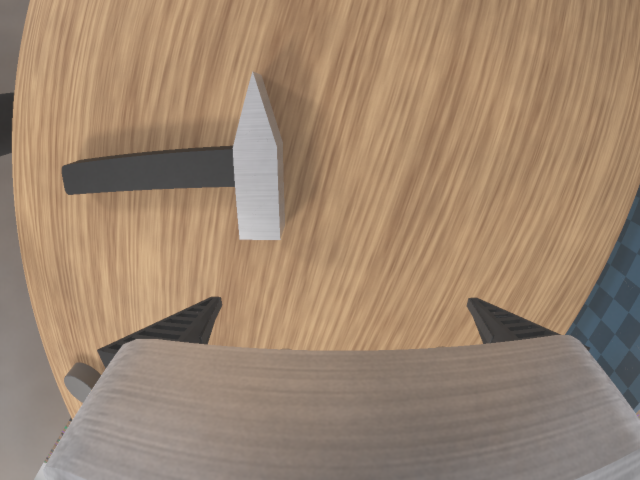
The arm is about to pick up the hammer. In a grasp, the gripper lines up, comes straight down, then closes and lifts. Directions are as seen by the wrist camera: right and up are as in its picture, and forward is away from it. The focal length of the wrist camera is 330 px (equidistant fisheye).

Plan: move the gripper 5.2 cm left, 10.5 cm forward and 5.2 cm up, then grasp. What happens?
It's held firmly, and lifts cleanly.

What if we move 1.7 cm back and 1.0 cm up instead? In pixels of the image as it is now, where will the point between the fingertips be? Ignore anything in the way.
[352, 285]

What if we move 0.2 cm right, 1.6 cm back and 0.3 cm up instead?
[355, 304]

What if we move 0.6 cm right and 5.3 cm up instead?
[362, 169]

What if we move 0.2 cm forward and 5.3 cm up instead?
[346, 170]

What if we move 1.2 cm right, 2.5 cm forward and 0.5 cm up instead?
[369, 282]

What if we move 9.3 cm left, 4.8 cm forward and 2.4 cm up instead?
[174, 241]

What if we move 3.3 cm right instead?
[429, 302]

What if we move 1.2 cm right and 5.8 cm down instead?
[371, 430]
